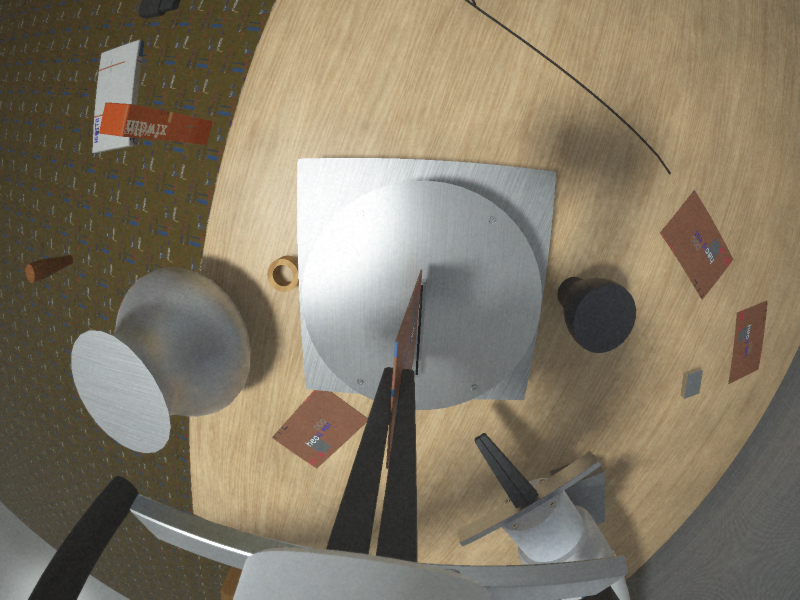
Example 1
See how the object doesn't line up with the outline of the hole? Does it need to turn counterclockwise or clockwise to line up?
counterclockwise
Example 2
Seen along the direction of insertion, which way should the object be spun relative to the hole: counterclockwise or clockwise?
It should be spun counterclockwise.
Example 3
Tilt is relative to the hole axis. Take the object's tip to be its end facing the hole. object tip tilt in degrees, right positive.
5.2
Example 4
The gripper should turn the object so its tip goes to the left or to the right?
So the tip goes to the left.
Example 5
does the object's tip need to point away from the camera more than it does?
yes
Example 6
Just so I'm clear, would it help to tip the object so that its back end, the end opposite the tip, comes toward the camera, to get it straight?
Yes
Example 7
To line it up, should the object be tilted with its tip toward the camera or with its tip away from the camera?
Tilt it 1.9° with its tip away from the camera.
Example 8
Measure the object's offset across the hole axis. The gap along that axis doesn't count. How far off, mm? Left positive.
1.2 mm
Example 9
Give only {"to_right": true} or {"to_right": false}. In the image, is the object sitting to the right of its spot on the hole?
{"to_right": false}
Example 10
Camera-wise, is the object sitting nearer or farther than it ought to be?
nearer
